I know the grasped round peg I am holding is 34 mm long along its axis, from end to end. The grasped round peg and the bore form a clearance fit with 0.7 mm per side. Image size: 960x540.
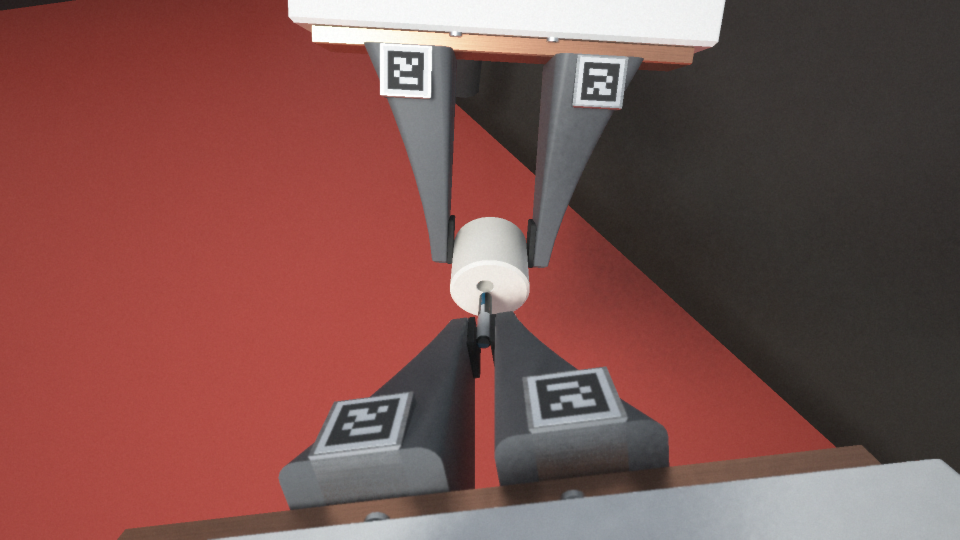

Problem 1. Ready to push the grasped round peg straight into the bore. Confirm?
No. Swing the grasped round peg's rear end 20° away from the viewer, pivoting on its tip. Shift the grasped round peg 3 mm toward the viewer. Then push it straight in.
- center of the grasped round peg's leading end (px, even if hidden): (485, 297)
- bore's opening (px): (485, 286)
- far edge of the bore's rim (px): (485, 292)
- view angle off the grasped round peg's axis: 25°
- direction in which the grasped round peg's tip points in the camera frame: [0.03, -0.38, 0.93]
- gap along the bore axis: 2 mm
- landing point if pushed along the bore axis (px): (485, 293)
